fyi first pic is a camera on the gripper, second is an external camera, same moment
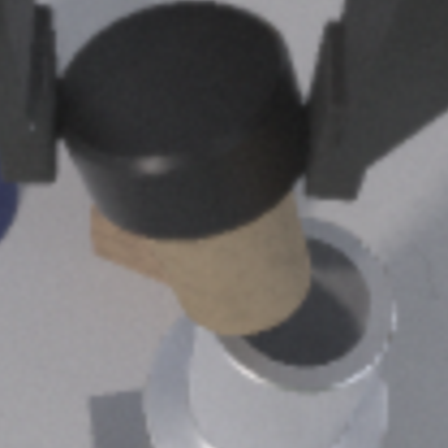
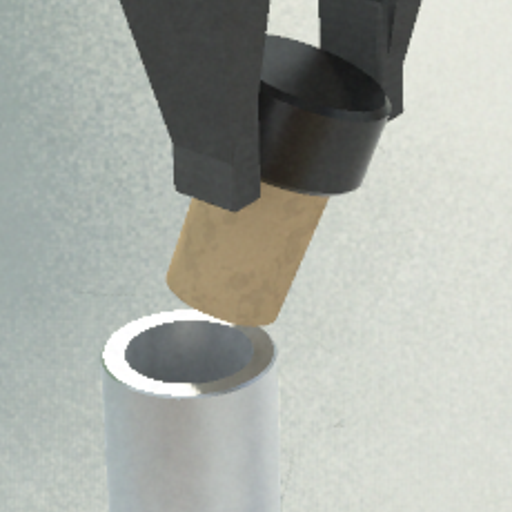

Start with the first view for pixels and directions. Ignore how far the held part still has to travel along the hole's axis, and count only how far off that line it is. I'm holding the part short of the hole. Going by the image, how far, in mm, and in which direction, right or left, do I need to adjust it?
7 mm, right
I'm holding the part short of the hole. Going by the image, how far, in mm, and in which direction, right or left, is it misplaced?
7 mm, left
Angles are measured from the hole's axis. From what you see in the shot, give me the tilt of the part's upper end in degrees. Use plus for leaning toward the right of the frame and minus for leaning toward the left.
-20°
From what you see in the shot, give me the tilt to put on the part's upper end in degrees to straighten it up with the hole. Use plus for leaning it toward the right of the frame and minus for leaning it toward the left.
20°
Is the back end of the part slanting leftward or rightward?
It slants leftward.
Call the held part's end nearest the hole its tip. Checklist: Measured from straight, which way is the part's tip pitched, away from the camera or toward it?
The tip is pitched 9° toward the camera.
